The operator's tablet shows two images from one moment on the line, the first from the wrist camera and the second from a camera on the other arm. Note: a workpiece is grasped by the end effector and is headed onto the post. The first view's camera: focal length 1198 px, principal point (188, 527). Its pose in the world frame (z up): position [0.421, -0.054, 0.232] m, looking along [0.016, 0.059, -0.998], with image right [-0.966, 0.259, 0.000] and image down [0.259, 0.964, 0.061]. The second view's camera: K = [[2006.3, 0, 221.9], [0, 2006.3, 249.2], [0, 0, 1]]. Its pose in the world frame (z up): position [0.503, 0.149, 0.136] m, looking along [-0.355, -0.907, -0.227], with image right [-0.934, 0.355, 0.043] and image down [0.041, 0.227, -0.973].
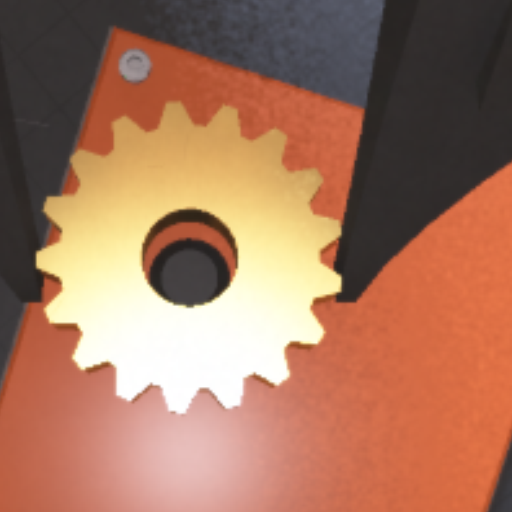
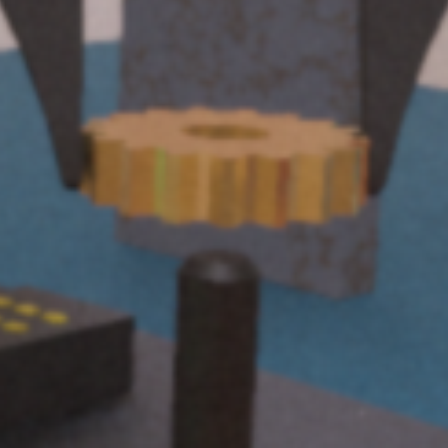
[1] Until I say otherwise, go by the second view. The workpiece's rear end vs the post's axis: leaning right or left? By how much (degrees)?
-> 0 deg
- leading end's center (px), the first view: (189, 268)
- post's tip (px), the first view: (189, 278)
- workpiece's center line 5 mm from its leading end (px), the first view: (189, 262)
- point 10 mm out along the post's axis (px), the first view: (189, 265)
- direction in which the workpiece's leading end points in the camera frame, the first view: [0.00, -0.06, 1.00]
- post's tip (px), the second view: (220, 256)
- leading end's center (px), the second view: (222, 196)
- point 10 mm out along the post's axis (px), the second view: (223, 177)
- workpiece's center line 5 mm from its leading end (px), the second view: (224, 156)
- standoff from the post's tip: 7.6 mm
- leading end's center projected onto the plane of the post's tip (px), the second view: (220, 256)
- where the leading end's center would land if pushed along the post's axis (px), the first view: (189, 278)
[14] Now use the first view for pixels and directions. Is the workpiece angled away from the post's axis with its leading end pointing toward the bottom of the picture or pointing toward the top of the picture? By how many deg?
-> 0 deg
